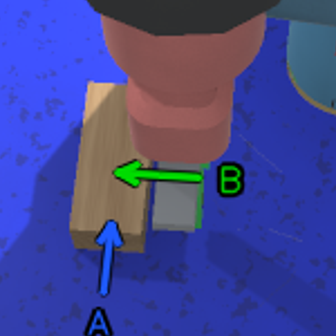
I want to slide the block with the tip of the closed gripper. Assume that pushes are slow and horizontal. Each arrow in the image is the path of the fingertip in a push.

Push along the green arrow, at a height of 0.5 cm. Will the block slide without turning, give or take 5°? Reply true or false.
true
